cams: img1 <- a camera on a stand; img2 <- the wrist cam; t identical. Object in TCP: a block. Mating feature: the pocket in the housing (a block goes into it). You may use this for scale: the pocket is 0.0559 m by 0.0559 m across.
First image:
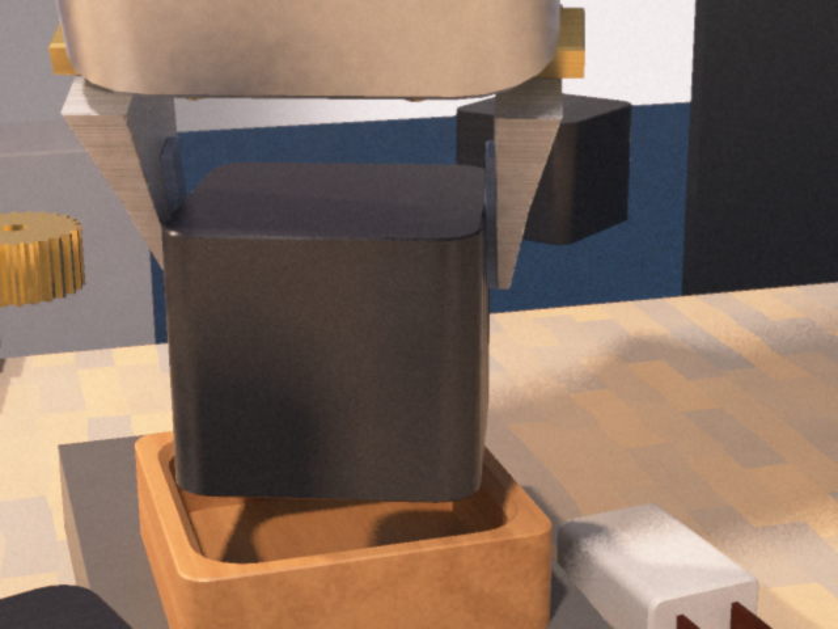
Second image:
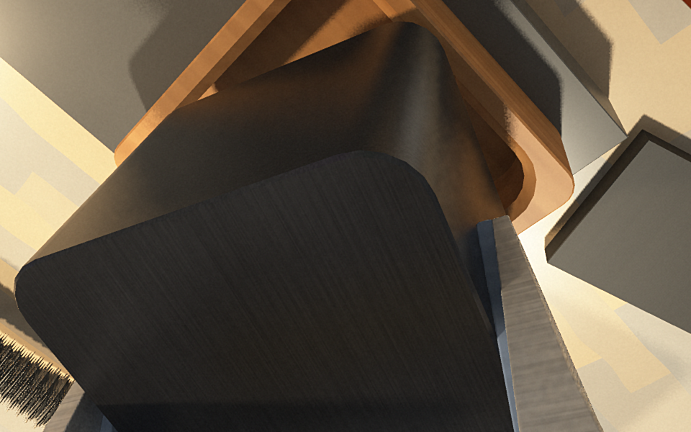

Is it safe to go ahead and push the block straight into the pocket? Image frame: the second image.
No. Roll the block 21.1 degrees anticlockwise, as seen from its rear end. Shift the block 3 mm to the left. Then push it straight in.
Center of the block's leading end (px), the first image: (341, 440)
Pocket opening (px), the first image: (331, 479)
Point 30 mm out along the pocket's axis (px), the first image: (327, 328)
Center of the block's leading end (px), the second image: (341, 200)
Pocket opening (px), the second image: (333, 175)
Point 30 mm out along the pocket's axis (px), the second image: (302, 265)
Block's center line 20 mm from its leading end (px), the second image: (322, 264)
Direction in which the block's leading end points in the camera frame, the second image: [0.15, -0.52, 0.84]
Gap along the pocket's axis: 9 mm
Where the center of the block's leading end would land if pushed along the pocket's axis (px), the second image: (348, 178)
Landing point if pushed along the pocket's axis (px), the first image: (342, 483)
